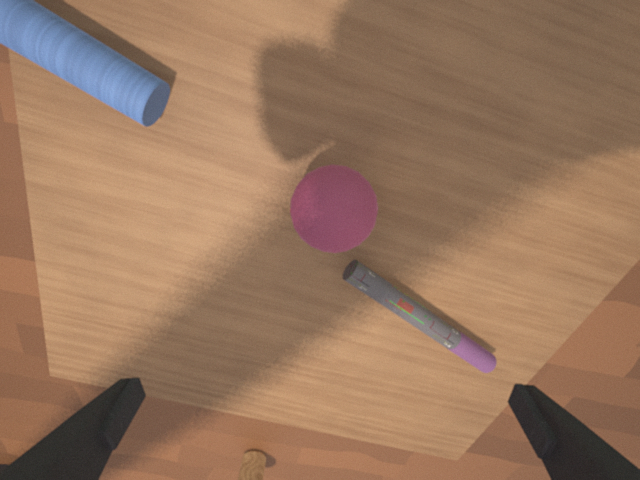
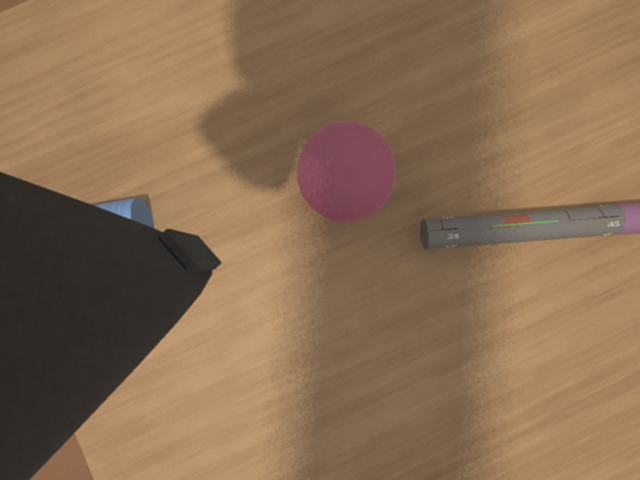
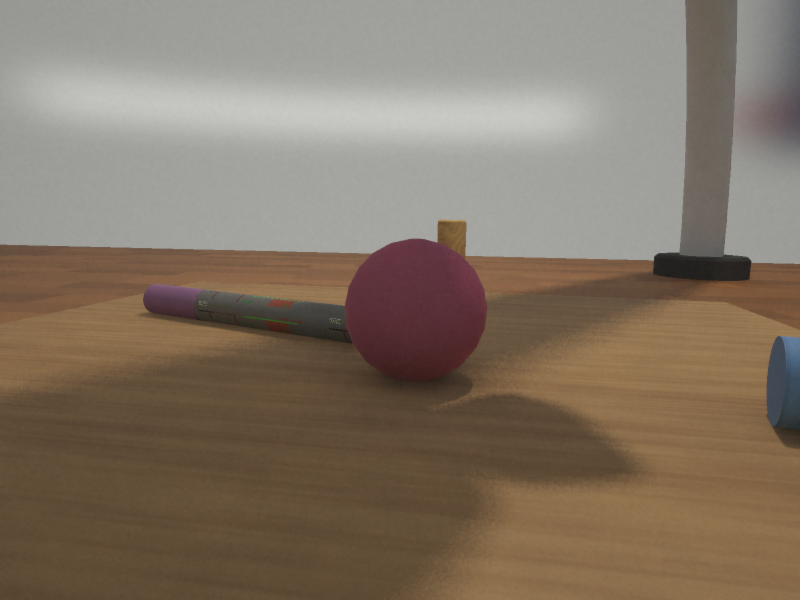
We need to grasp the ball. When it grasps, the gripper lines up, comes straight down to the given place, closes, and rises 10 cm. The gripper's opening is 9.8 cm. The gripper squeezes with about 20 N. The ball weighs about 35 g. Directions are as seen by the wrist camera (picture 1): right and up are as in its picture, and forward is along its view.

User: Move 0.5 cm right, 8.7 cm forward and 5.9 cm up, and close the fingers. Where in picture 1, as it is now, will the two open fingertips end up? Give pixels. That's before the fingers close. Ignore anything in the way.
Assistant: (240, 204) and (422, 205)

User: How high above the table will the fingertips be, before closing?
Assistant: 2.7 cm

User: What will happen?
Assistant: It's held firmly, and lifts cleanly.

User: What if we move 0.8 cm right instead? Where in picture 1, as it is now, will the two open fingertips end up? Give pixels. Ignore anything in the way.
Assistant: (173, 385) and (540, 391)

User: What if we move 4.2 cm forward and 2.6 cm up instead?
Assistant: (201, 273) and (447, 275)

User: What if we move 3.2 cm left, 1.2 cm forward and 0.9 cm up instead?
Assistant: (64, 339) and (381, 343)

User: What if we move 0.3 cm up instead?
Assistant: (143, 376) and (509, 382)
